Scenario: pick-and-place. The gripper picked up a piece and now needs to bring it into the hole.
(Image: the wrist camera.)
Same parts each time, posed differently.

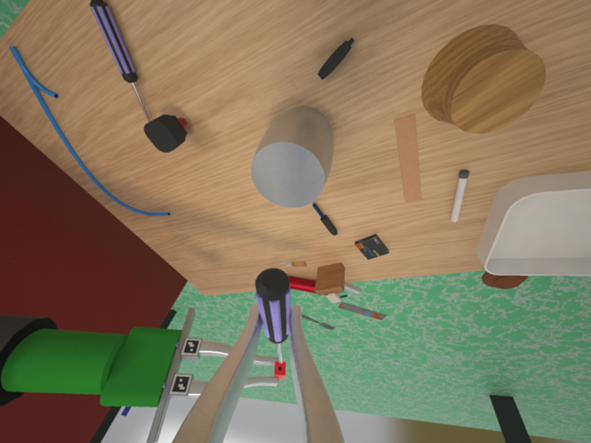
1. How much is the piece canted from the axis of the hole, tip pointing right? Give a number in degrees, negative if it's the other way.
3.2
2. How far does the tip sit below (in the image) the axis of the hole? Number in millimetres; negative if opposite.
0.0
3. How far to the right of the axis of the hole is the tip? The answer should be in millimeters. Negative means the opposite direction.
0.0
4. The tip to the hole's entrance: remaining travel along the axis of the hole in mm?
Can't tell exactly when looking along the axis: probably 4 to 33 mm. A side view would help.

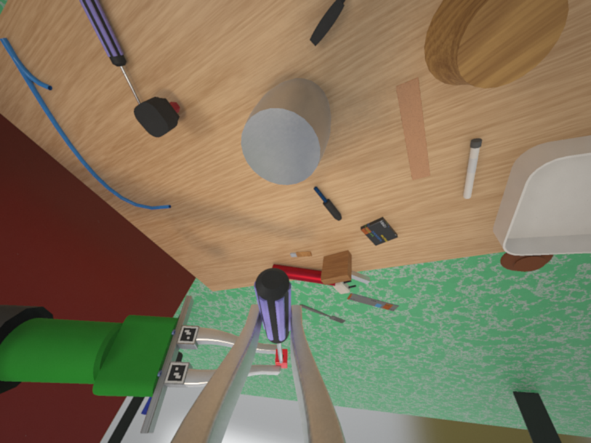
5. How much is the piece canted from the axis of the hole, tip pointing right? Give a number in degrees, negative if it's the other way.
0.0
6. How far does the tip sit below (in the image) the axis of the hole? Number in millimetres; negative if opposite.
5.7
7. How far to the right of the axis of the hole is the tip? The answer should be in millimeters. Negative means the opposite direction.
0.0
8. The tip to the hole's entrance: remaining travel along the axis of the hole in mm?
Can't tell exactly when looking along the axis: probably 0 to 8 mm. A side view would help.

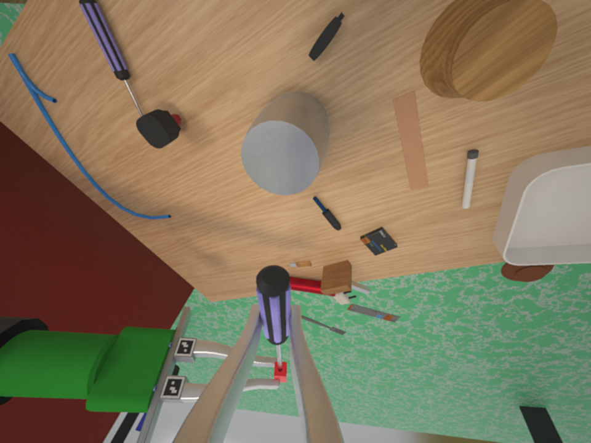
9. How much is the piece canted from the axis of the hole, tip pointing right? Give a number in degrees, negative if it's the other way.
-0.2
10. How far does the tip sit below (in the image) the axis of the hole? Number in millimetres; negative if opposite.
-0.1
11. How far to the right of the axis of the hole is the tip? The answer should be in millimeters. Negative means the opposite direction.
0.1
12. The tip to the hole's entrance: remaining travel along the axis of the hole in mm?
Can't tell exactly when looking along the axis: probably 0 to 11 mm. A side view would help.

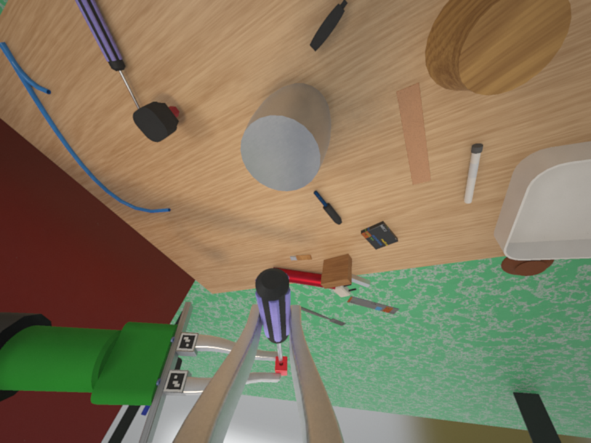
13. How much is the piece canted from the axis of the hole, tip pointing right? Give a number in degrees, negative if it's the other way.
0.0
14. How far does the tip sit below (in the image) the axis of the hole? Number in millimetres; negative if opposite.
0.0
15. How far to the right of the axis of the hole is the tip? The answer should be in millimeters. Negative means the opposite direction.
0.0
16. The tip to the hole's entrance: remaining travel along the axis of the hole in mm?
Can't tell exactly when looking along the axis: probably 0 to 11 mm. A side view would help.

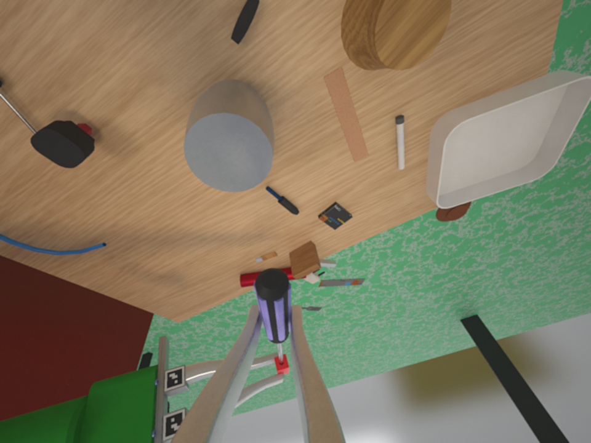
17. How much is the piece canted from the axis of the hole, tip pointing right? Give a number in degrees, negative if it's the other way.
0.2
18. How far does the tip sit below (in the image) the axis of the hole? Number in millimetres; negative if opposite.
-0.1
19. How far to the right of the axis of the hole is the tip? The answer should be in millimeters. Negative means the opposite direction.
0.1
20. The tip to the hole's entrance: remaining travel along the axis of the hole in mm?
Can't tell exactly when looking along the axis: probably 0 to 7 mm. A side view would help.

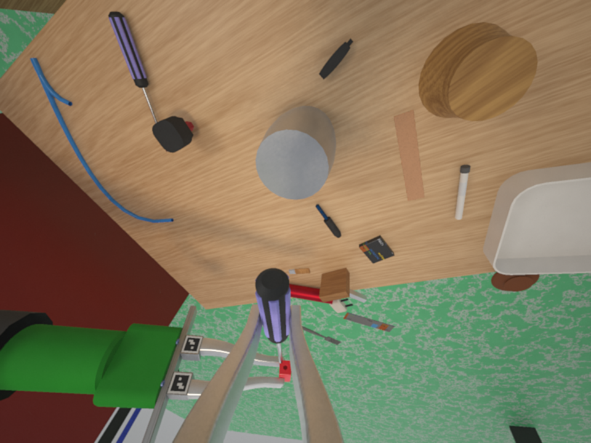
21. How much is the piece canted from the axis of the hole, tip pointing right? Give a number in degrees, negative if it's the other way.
2.2
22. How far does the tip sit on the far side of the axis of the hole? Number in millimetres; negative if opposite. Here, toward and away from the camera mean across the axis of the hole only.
0.8
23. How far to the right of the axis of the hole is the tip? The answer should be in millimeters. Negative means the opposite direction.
-4.7
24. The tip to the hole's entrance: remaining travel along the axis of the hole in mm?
Can't tell exactly from this far: probably 0 to 16 mm. A closer look would help.

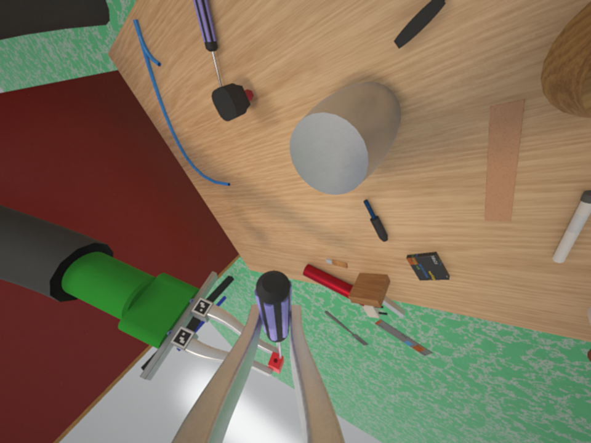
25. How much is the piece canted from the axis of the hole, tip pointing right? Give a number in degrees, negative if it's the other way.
-1.1
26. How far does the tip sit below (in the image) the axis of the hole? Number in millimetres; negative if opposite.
-1.9
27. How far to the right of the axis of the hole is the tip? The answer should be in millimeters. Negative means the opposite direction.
4.4
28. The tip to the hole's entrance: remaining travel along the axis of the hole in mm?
Can't tell exactly when looking along the axis: probably 0 to 8 mm. A side view would help.

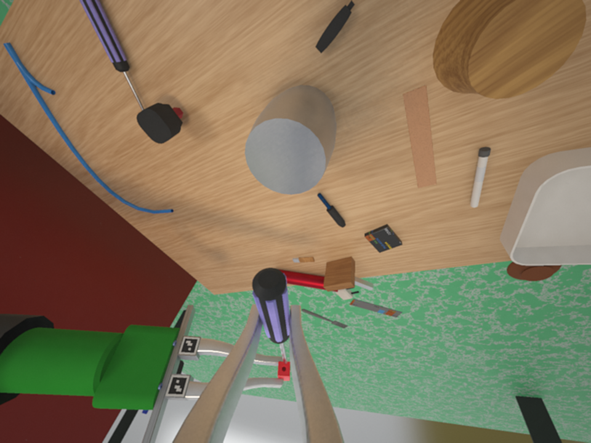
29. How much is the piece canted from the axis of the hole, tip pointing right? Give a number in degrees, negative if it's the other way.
2.1
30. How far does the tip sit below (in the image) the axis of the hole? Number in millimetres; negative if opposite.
-3.9
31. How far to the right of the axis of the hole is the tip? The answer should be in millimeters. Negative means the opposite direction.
1.3
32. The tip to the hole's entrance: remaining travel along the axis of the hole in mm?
Can't tell exactly when looking along the axis: probably 0 to 12 mm. A side view would help.
